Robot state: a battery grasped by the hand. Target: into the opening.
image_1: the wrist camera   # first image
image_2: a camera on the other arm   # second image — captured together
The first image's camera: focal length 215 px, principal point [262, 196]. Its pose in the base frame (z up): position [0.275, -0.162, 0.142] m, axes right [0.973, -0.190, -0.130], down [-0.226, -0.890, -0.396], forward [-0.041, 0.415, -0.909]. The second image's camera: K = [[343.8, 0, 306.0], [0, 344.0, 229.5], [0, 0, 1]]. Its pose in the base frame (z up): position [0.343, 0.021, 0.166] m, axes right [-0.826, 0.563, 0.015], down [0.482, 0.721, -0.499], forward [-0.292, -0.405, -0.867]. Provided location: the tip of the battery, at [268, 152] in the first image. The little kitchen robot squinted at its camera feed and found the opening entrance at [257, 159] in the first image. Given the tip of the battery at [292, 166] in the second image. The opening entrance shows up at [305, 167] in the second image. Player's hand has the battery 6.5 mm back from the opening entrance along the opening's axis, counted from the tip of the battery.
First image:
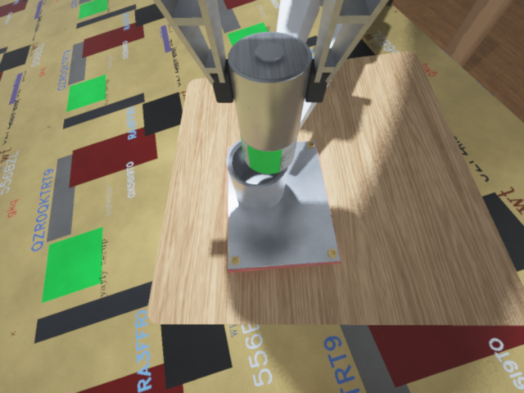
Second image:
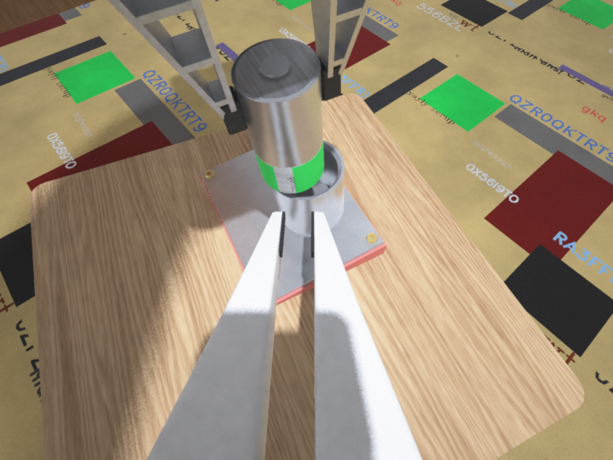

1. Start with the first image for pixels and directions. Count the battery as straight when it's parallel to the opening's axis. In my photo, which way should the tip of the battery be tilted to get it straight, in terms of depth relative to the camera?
Away from the camera

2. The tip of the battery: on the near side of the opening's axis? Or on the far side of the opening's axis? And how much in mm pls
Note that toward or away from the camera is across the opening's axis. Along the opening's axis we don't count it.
0.9 mm to the far side

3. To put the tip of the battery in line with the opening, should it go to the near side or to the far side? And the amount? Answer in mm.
0.9 mm to the near side

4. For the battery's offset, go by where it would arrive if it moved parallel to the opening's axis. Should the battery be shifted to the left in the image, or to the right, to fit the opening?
It should be shifted to the left.

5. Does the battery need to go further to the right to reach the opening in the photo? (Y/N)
N
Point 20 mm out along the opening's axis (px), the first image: [256, 140]
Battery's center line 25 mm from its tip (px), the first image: [269, 123]
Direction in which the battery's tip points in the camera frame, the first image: [0.02, 0.44, 0.90]
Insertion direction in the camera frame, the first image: [0.02, 0.41, 0.91]
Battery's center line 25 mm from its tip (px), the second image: [286, 134]
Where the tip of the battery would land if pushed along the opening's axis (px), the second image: [293, 174]
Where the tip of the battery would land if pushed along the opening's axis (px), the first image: [268, 158]
